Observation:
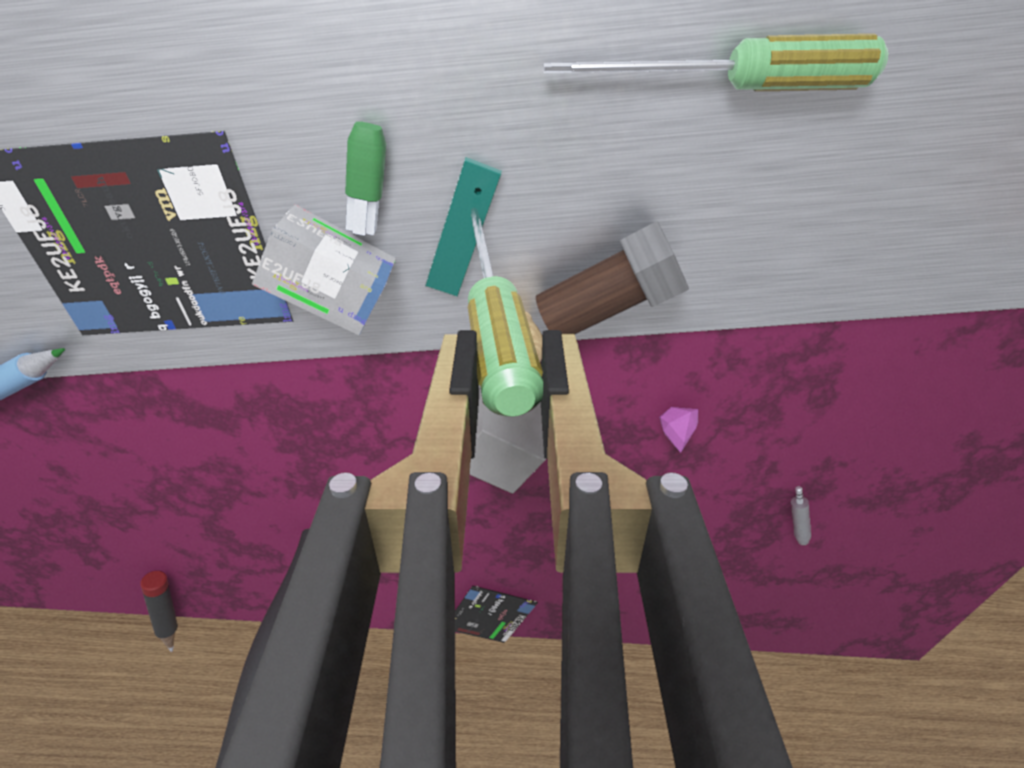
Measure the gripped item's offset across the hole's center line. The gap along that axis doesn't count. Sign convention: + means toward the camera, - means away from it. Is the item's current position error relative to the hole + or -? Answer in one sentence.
The error is -.
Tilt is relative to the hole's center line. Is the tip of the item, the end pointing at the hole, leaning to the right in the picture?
No
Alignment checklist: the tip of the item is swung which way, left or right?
left
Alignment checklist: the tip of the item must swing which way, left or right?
right
